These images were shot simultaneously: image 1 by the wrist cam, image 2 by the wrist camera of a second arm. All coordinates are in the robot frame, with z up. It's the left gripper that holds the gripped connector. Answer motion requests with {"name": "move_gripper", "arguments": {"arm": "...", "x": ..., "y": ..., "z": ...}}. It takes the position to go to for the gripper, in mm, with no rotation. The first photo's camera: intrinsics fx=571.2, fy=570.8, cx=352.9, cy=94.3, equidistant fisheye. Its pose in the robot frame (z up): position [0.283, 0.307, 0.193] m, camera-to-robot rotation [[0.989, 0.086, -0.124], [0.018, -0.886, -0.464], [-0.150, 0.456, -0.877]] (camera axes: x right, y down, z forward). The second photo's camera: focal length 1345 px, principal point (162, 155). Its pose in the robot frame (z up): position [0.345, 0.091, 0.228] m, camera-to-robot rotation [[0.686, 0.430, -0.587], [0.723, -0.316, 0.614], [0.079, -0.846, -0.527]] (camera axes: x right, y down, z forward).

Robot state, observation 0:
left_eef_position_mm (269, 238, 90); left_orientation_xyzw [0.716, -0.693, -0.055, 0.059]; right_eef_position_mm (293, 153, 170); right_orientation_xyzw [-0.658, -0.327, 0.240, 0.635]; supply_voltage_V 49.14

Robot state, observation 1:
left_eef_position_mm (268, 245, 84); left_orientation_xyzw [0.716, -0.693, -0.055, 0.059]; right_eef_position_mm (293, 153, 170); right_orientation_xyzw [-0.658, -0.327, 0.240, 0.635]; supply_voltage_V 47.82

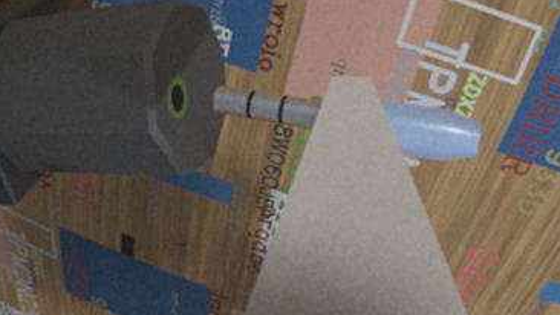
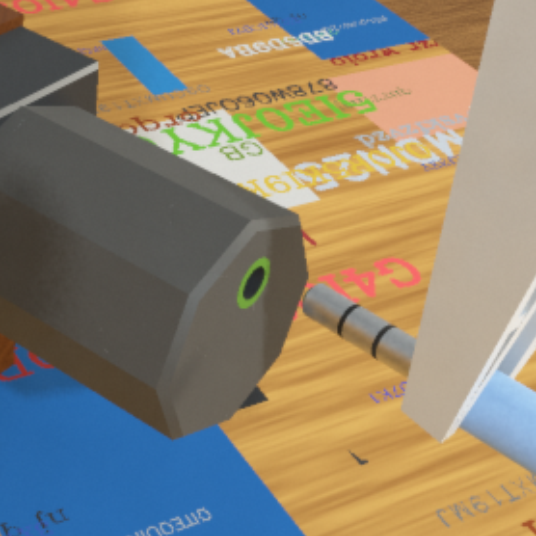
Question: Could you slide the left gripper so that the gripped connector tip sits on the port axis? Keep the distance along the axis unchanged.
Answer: {"name": "move_gripper", "arguments": {"arm": "left", "x": 268, "y": 244, "z": 81}}
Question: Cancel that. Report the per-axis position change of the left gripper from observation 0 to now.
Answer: (-1, 7, -6)
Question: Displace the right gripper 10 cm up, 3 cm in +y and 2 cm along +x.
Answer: {"name": "move_gripper", "arguments": {"arm": "right", "x": 313, "y": 183, "z": 270}}
